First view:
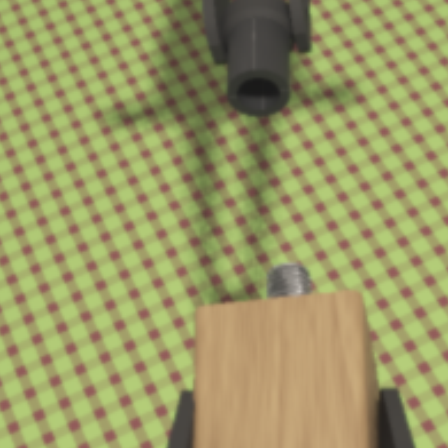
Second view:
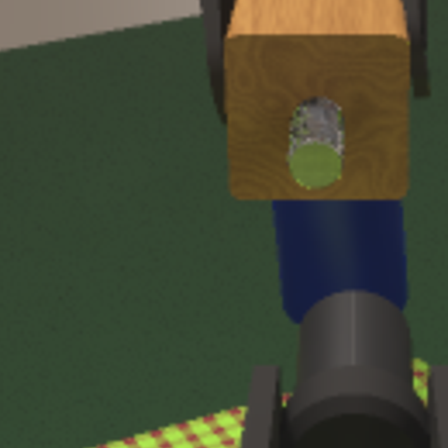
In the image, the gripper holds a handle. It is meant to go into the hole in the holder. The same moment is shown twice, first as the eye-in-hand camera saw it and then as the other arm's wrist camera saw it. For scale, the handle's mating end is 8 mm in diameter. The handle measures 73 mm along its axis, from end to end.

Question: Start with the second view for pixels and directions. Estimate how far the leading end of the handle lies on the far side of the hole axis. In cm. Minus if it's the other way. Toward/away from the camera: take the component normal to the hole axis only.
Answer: 0.1
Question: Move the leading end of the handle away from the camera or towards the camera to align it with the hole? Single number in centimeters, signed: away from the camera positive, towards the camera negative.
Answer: -0.1
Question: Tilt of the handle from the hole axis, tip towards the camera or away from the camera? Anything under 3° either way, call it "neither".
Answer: neither
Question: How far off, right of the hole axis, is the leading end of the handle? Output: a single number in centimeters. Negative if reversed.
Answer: -0.5
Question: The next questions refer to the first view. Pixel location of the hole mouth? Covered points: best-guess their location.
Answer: (258, 93)
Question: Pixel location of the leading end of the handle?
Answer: (289, 275)
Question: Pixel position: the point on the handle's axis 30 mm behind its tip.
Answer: (291, 423)
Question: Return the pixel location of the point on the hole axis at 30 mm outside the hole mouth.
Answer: (257, 203)
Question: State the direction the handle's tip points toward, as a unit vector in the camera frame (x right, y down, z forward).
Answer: [0.00, -0.78, 0.62]
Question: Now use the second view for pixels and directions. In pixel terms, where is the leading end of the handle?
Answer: (315, 165)
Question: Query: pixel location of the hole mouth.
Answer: (354, 339)
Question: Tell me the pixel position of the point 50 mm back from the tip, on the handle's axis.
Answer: (322, 31)
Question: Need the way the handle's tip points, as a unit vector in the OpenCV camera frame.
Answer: [0.00, 0.45, -0.89]
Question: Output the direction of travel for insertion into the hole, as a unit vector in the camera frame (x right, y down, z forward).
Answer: [0.00, 0.45, -0.89]
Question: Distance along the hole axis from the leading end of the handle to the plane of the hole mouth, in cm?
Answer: 4.7 cm
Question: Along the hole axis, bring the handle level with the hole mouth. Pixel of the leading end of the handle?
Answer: (307, 346)
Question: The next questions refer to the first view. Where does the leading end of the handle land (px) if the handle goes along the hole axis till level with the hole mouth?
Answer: (286, 93)
